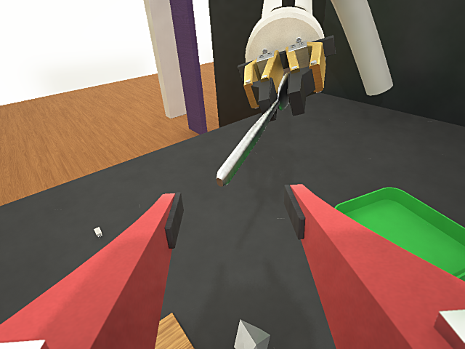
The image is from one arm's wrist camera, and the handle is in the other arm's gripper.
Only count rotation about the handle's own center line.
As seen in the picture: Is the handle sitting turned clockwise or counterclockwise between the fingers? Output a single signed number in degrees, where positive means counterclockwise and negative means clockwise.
-12

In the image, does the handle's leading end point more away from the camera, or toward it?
Toward
